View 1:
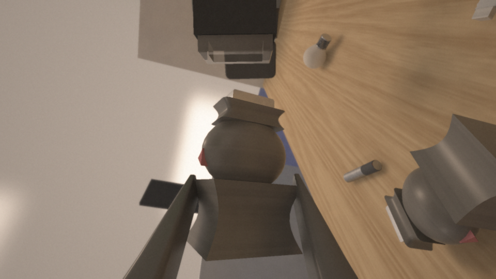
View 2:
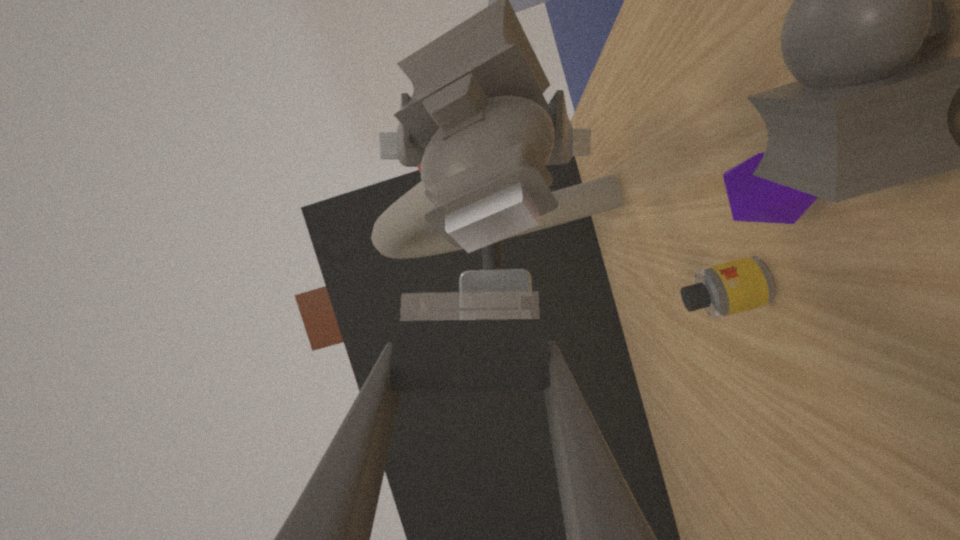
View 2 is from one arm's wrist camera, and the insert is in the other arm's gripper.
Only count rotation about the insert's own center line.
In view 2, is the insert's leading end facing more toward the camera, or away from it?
Toward
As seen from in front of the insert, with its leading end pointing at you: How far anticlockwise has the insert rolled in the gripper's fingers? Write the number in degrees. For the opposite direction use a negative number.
28
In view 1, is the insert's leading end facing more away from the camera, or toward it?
Away
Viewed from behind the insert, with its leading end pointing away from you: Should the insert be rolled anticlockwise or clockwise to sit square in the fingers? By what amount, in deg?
Anticlockwise, 28 degrees
